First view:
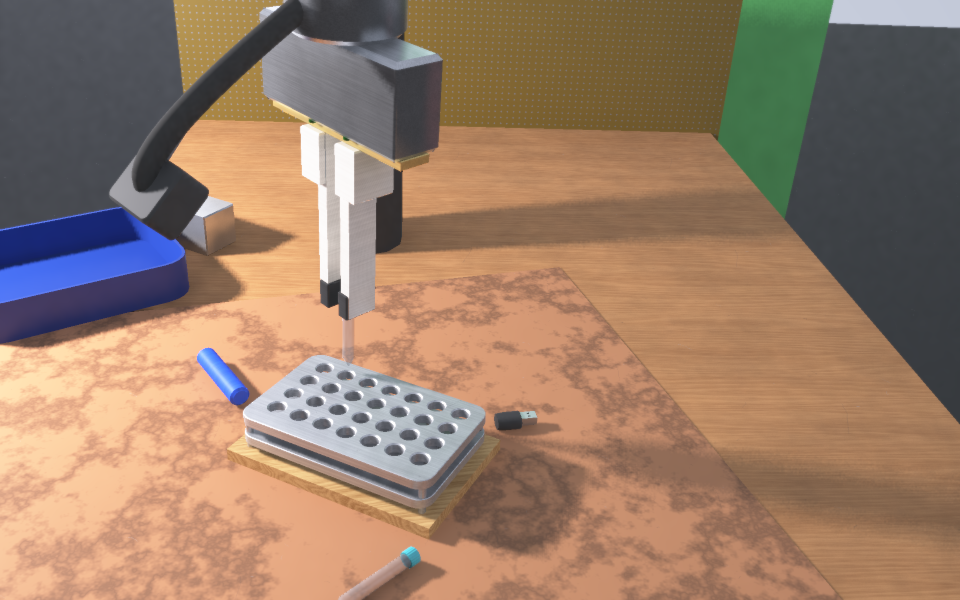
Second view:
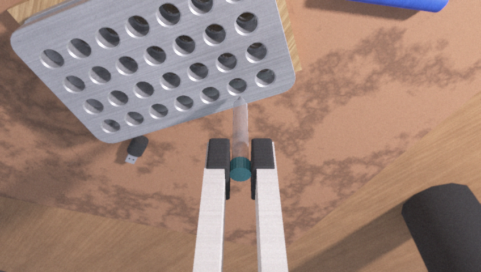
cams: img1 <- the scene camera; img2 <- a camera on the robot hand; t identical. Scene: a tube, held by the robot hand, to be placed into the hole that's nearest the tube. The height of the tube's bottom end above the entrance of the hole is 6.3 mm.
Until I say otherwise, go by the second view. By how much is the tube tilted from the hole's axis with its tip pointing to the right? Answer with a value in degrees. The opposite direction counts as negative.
3

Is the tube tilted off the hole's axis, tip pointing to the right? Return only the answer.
Yes

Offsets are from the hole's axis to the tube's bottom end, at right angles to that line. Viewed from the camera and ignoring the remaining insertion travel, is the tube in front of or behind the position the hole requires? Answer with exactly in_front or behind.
behind
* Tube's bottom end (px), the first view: [348, 365]
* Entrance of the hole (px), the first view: [346, 375]
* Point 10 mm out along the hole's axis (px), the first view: [345, 363]
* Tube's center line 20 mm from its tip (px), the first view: [348, 341]
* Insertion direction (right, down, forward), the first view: [-0.05, 0.87, 0.48]
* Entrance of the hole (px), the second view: [237, 86]
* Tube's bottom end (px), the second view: [240, 97]
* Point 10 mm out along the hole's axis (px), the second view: [238, 96]
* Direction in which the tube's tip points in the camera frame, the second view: [0.00, -0.68, 0.73]
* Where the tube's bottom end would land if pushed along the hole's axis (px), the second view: [239, 91]
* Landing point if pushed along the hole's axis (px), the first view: [348, 372]

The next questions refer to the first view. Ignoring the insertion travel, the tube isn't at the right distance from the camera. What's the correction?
Bring it closer to the camera.

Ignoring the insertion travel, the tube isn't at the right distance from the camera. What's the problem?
It's too far from the camera.
